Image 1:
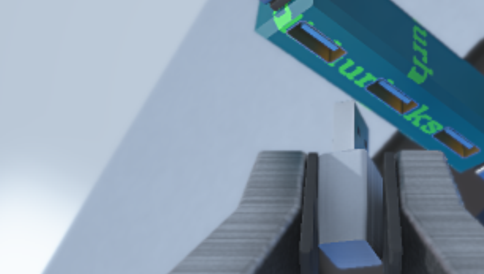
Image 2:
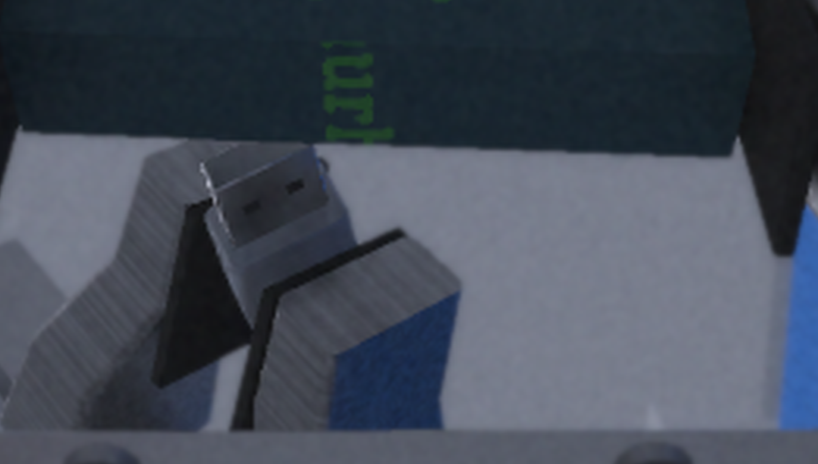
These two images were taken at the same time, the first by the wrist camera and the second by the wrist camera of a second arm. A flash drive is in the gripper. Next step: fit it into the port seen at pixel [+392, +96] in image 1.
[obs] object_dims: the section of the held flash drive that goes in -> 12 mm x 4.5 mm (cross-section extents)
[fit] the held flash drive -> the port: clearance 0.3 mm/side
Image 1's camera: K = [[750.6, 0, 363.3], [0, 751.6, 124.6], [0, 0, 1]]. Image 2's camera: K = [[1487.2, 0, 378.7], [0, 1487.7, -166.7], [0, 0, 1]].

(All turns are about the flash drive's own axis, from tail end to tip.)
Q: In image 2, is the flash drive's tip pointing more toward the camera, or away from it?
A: Toward
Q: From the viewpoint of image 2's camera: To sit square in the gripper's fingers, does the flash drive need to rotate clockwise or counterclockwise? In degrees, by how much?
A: 16° counterclockwise
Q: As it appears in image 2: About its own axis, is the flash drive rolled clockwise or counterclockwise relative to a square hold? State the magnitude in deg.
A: 16° clockwise
